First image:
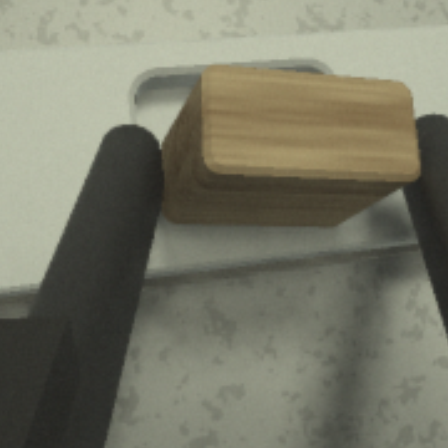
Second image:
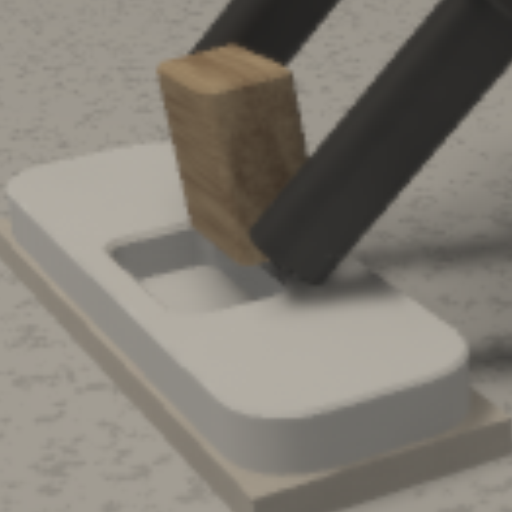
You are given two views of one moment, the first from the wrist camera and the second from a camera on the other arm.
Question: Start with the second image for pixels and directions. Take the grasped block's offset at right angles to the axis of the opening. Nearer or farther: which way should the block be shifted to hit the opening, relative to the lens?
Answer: Nearer
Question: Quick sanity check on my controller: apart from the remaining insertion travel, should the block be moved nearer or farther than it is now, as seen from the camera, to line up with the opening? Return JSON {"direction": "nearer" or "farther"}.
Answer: {"direction": "nearer"}
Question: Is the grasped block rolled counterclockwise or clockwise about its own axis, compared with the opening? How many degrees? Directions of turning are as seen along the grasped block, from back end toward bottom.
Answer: 6 degrees clockwise
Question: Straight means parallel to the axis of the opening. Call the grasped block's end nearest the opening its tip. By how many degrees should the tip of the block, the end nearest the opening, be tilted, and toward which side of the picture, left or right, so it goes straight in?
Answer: 6° to the left
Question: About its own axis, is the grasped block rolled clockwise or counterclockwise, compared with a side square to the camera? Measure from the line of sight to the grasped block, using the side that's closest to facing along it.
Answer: counterclockwise
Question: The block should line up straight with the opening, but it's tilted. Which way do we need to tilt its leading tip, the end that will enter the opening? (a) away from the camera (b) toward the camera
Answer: a
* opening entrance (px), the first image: (241, 121)
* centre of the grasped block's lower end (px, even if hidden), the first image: (252, 182)
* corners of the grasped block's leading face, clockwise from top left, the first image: (165, 140), (330, 149), (336, 223), (166, 219)
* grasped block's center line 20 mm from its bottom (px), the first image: (290, 147)
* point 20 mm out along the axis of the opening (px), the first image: (261, 87)
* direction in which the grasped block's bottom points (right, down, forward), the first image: [-0.33, 0.32, 0.89]
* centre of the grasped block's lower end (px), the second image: (255, 236)
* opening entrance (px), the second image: (194, 264)
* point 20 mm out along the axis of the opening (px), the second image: (183, 159)
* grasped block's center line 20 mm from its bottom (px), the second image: (233, 129)
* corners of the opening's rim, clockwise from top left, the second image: (102, 243), (206, 219), (294, 287), (182, 316)
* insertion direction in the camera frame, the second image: [0.04, 0.87, 0.49]
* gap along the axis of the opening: 2.6 mm
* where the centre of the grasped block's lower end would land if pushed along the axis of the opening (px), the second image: (256, 249)
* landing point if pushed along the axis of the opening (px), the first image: (250, 185)
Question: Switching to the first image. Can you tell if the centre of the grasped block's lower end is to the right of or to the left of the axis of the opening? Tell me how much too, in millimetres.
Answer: 1.8 mm right
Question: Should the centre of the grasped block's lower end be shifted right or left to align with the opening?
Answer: left
